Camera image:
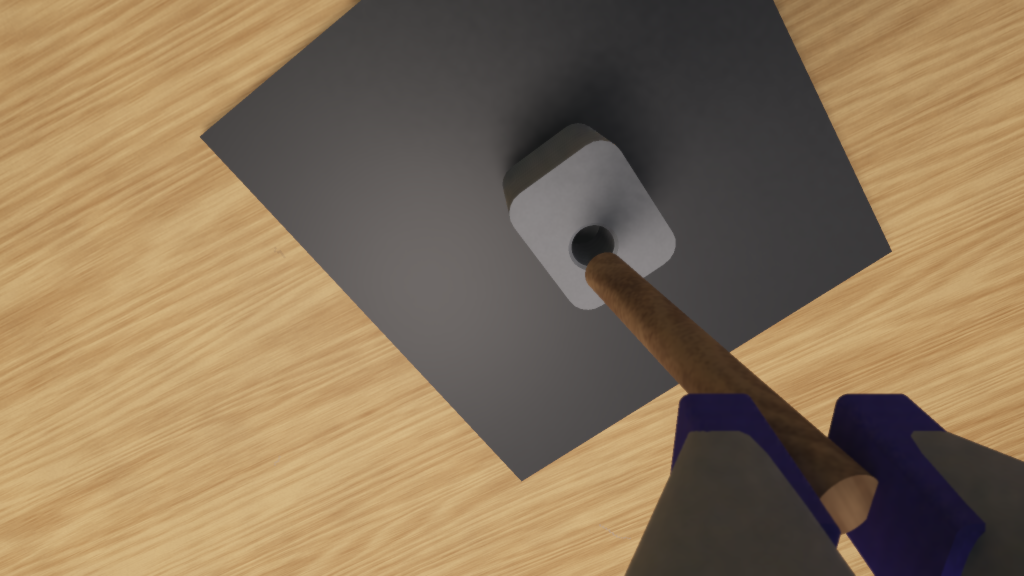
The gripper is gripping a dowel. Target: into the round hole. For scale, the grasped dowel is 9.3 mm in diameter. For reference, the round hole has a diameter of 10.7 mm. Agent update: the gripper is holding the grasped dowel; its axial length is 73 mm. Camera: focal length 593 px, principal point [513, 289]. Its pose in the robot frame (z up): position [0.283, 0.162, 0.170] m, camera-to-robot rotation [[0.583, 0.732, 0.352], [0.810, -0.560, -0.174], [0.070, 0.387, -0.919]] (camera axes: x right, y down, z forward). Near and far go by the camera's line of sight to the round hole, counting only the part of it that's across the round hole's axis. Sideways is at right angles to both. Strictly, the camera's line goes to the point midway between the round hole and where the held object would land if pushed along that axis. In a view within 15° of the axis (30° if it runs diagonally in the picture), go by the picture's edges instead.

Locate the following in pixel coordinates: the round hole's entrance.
[593, 247]

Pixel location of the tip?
[604, 271]

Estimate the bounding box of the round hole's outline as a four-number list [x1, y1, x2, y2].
[572, 226, 615, 267]

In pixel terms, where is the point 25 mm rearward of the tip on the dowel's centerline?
[655, 321]

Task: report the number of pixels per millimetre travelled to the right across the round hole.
4.1

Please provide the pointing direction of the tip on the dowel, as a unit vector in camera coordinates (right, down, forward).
[-0.25, -0.40, 0.88]

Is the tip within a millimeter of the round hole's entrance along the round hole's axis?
no

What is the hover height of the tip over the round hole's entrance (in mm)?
13.0

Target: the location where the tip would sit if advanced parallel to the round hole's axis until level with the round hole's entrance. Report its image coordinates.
[593, 252]

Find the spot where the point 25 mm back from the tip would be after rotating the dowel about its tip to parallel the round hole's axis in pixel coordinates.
[632, 320]

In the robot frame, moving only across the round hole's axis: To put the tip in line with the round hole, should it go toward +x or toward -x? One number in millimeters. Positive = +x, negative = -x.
-1.2

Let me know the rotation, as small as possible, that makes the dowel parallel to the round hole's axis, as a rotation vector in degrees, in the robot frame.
[8, -7, 0]

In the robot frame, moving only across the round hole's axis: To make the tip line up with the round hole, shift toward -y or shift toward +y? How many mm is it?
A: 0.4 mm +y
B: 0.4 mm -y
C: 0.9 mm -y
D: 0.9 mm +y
D

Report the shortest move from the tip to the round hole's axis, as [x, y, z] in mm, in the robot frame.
[-1.2, 0.9, 0.0]

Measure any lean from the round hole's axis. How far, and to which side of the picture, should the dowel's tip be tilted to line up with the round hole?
8° to the right

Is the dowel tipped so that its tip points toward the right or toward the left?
Its tip points toward the left.

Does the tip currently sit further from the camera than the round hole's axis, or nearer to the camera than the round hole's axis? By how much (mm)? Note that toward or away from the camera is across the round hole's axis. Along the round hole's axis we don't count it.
1.2 mm further

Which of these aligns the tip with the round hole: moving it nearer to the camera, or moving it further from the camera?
nearer

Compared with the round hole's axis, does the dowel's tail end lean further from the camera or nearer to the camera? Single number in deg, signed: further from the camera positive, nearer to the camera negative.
7
